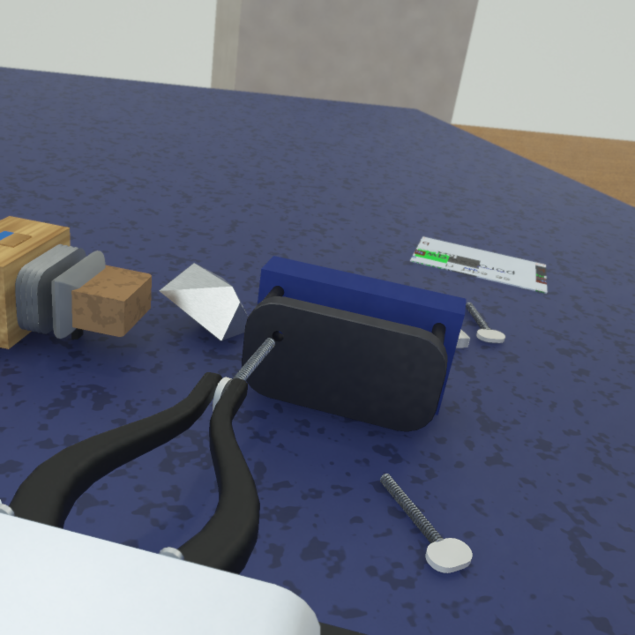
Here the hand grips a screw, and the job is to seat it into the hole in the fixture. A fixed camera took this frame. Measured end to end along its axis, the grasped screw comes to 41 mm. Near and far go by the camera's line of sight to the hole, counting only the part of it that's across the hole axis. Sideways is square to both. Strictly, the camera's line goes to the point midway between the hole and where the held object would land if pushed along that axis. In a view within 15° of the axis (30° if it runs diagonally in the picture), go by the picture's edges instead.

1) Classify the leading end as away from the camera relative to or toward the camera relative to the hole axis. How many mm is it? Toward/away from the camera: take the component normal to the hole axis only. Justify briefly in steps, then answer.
Leading end at (270, 342), hole at (277, 336)
Gap along the axis ≈ 1.4 mm
Pushed straight in, it lands at (271, 340)
Its miss has a component of 7.0 px away from the camera
Scale that way ≈ 2.33 px/mm
Offset = 7.0 / 2.33 = 3.0 mm
Answer: away, 3.0 mm

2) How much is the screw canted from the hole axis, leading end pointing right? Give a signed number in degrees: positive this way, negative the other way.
+4

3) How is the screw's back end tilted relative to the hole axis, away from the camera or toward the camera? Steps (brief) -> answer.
Leading end at (270, 342)
20 mm back along its center line: (245, 371)
If it were straight, that would be at (253, 367)
The difference has a component of 7.9 px away from the camera
At about 2.43 px/mm, that's 7.9 / 2.43 = 3.3 mm
Its back end leans asin(3.3 / 20) = 9° that way, so its leading end points toward the camera
Answer: away
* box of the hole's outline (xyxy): [272, 330, 283, 341]
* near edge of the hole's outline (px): (280, 332)
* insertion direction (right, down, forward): [0.23, -0.40, 0.89]
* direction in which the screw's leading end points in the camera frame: [0.37, -0.47, 0.80]
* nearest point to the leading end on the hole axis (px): (276, 337)
